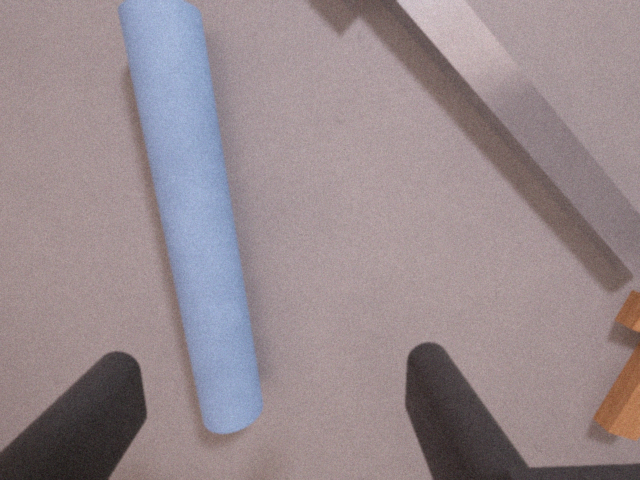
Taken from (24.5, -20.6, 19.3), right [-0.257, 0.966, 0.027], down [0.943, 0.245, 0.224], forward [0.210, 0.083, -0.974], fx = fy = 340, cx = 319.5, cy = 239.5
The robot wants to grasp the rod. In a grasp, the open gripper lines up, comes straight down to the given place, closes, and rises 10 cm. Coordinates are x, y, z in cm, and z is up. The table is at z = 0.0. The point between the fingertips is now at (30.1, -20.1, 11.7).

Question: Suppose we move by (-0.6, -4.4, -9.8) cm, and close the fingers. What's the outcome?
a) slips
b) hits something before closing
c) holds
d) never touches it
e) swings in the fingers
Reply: c

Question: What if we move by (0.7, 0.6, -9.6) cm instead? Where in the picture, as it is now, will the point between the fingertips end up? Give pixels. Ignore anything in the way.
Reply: (302, 284)

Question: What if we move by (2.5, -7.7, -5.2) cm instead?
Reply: (87, 315)

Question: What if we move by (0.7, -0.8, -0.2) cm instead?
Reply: (241, 395)
